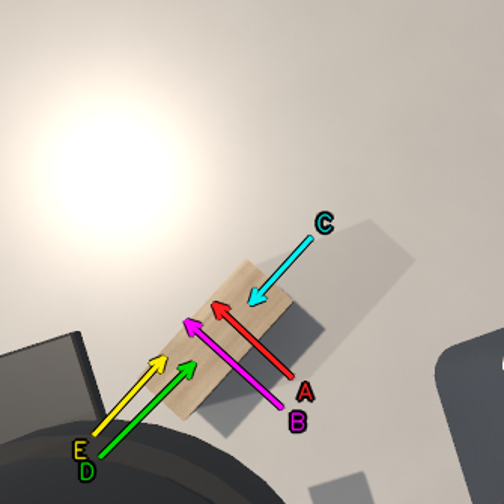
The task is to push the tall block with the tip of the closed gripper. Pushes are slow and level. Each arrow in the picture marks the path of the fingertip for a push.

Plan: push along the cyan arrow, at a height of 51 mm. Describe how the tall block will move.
It slides along with almost no turn.
